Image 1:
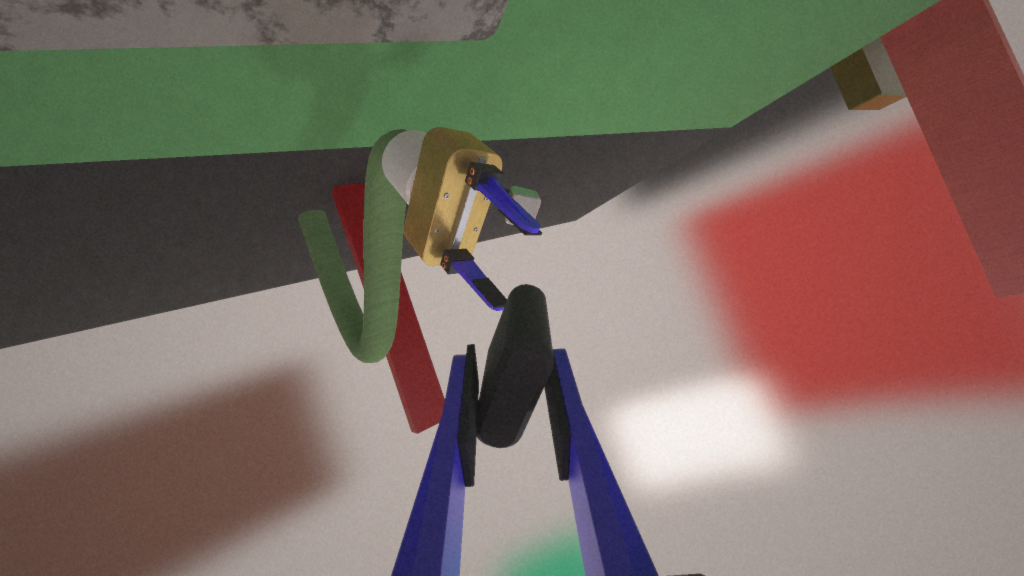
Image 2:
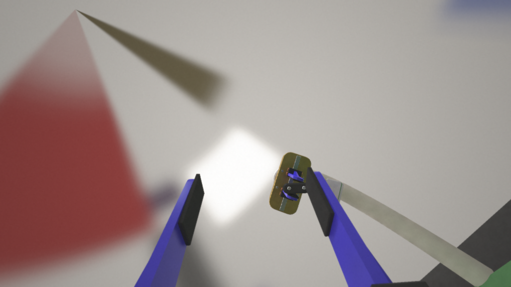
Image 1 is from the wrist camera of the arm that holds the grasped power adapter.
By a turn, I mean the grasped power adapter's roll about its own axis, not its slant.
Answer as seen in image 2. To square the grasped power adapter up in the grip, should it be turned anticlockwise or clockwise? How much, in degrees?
Clockwise, 22 deg

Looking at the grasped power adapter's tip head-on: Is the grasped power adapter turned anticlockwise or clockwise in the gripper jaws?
Anticlockwise

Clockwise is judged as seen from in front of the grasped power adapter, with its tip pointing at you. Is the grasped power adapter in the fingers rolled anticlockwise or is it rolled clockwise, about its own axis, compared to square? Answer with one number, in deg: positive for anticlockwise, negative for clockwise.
22

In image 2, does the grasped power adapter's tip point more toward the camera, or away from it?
Toward

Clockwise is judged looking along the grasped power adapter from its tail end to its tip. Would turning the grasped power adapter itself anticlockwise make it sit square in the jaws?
Yes
